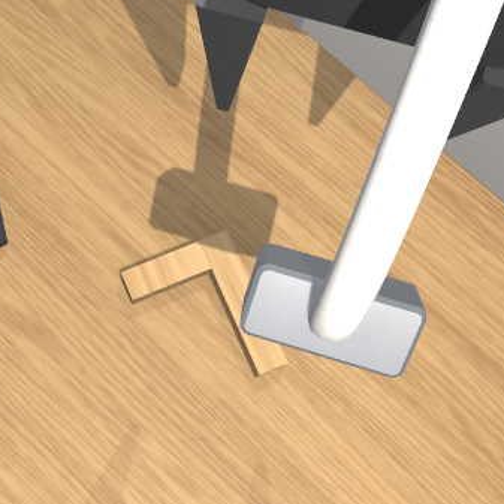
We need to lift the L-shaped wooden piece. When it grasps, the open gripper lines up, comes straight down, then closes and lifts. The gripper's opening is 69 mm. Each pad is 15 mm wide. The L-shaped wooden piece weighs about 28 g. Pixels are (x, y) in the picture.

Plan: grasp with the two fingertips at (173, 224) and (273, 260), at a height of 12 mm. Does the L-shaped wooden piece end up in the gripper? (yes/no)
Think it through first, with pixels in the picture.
Way in: clear.
The fingers overlap it by 4 mm from their tips.
They meet a corner or a slope.
That's too steep for friction to hold.
Answer: no
